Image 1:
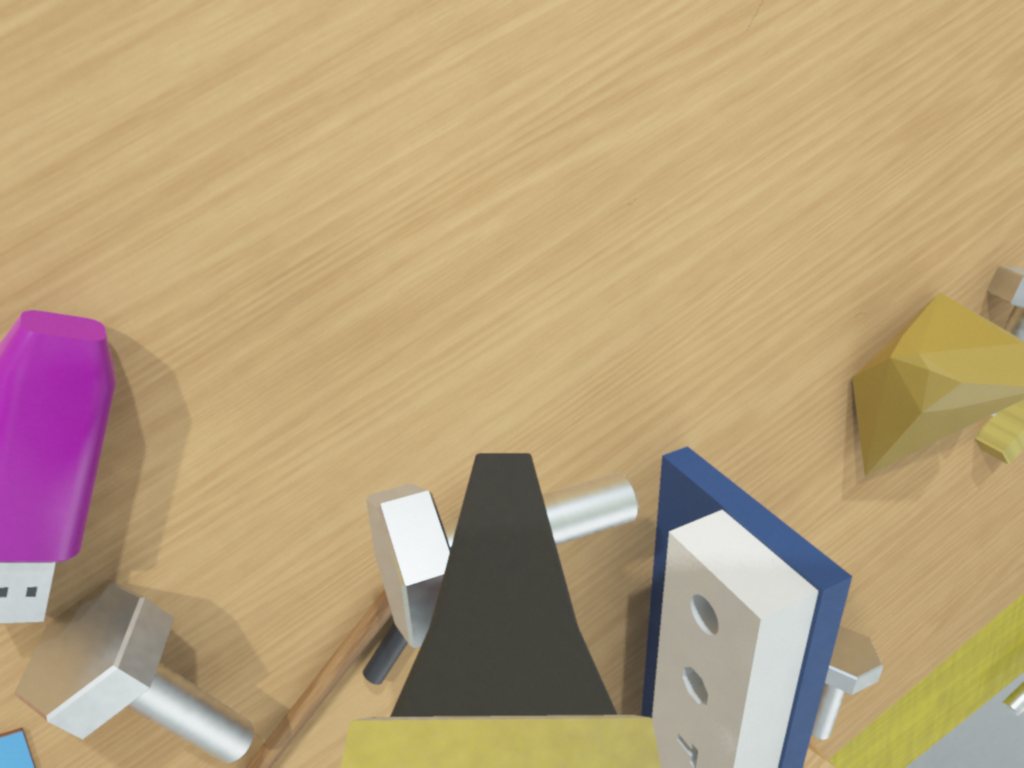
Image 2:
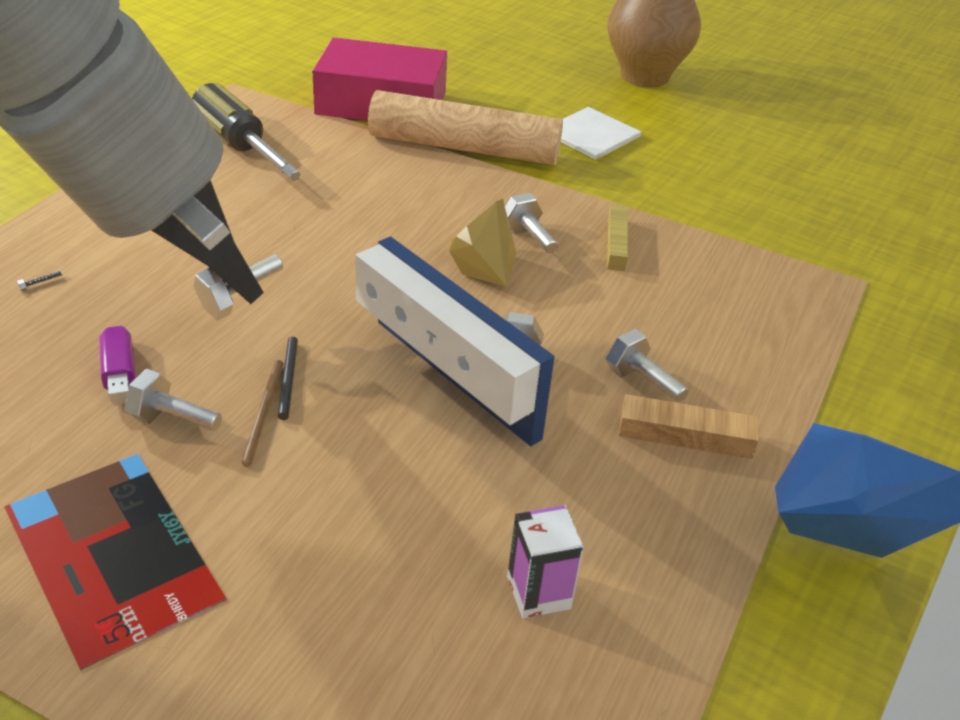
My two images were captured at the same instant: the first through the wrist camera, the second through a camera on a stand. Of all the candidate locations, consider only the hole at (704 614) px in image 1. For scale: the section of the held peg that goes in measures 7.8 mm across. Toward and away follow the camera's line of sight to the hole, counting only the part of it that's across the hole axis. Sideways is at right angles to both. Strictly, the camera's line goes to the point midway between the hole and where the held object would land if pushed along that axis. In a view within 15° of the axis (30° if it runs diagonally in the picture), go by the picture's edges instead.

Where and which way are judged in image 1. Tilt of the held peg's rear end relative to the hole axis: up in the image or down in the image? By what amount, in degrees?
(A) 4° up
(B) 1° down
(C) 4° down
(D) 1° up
A
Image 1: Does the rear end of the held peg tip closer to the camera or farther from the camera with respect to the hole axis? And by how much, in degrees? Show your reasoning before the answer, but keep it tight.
If it were straight, the held peg would be seen about 62° from end-on
It's seen about 65° from end-on
Its rear end leans 65 - 62 = 3° farther from the camera, so its tip points closer to the camera
Answer: 3° farther
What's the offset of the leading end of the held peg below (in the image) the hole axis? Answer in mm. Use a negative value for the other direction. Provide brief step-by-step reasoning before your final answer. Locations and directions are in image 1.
Tip at (627, 495), hole at (704, 614)
Gap along the axis ≈ 22.2 mm
Pushed straight in, it lands at (737, 454)
Its miss has a component of 133.9 px up in the image
Scale that way ≈ 5.74 px/mm
Offset = 133.9 / 5.74 = 23.3 mm
Answer: -23.3
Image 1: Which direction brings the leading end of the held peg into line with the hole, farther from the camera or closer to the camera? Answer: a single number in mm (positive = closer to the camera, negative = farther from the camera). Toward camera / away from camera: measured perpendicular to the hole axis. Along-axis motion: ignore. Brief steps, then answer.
Image 1: tip at (627, 495), hole at (704, 614)
Image 2: tip at (279, 261), hole at (371, 291)
Let g be the gap along the axis, d the offset away from image 1's camera, and s the offset downward in image 1
s ≈ -23.3 mm
In image 1 it looks 2.3 mm out along the axis: 0.87 g + 0.49 d + 0.04 s = 2.3
In image 2 it looks -29.9 mm across the axis (down is positive): 0.99 d - 0.13 s = -29.9
Solving: g = 22.4 mm, d = -33.3 mm
Answer: -33.3
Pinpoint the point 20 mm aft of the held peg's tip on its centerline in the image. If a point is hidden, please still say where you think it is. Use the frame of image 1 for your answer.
(508, 531)
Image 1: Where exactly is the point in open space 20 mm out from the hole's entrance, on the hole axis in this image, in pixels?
(619, 654)
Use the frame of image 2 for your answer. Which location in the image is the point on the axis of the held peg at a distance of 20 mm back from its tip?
(241, 280)
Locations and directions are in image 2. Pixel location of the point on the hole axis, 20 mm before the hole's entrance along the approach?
(335, 308)
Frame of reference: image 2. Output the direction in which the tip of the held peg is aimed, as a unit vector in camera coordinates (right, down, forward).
[0.76, -0.46, 0.47]
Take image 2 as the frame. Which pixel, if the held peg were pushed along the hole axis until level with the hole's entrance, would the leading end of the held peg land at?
(318, 245)
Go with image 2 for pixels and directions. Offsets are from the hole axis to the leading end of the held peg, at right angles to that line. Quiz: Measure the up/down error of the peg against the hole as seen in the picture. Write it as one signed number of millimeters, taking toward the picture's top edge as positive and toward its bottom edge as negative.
+28.9 mm
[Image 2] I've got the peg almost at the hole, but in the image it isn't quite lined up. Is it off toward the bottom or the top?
top
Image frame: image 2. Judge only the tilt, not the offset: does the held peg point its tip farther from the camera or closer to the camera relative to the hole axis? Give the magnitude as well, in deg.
3° closer
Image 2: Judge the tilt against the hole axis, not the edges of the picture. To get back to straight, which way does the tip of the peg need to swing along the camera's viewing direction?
Away from the camera
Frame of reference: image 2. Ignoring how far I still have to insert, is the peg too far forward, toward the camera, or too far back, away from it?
It's too far back.
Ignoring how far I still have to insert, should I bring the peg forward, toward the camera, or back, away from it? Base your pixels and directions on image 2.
I should bring it forward.
